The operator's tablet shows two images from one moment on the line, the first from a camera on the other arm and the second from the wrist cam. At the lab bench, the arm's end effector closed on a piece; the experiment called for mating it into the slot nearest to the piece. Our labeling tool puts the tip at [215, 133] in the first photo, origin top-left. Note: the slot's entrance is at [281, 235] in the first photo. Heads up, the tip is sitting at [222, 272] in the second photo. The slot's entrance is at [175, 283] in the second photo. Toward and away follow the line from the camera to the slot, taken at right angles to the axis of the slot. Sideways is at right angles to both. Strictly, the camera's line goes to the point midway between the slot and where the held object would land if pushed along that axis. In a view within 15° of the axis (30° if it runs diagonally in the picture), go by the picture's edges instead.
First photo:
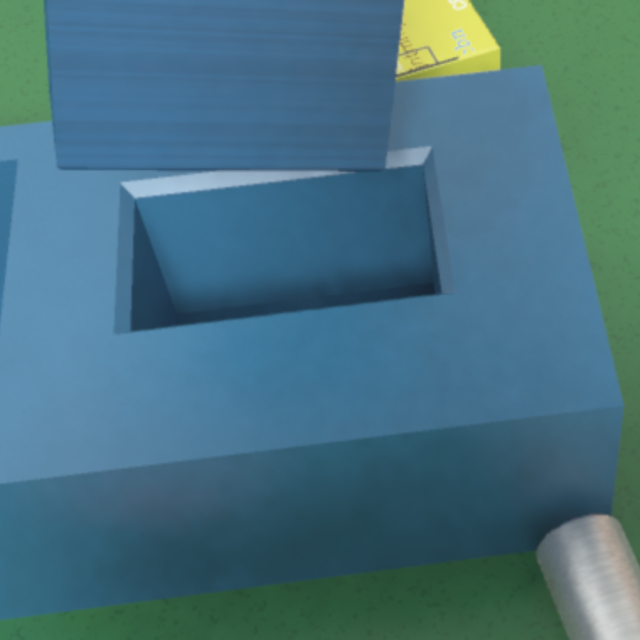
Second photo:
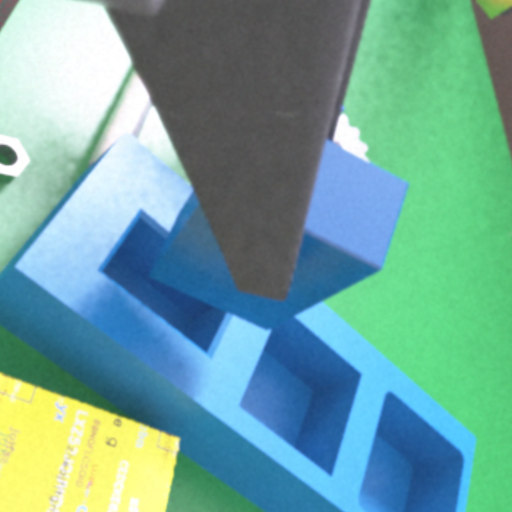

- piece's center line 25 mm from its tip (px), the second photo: [242, 253]
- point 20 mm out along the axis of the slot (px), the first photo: [259, 143]
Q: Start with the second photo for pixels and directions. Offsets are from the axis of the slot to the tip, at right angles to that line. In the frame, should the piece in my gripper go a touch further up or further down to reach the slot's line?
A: up
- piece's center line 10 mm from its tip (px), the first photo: [216, 68]
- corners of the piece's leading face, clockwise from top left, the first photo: [53, 96], [343, 103], [379, 171], [61, 170]
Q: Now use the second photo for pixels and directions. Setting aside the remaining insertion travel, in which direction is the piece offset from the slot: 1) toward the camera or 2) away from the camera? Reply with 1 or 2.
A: 2
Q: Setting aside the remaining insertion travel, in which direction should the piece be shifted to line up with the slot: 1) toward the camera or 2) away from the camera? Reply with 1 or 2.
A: 1
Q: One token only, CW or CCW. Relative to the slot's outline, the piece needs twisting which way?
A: CW
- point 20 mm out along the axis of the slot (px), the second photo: [205, 264]
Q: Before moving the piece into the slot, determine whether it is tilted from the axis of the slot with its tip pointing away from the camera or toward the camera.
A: away
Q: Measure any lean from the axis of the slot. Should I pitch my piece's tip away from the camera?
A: No.
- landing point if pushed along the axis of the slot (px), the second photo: [187, 293]
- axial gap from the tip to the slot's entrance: 23 mm
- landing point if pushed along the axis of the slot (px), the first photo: [244, 239]
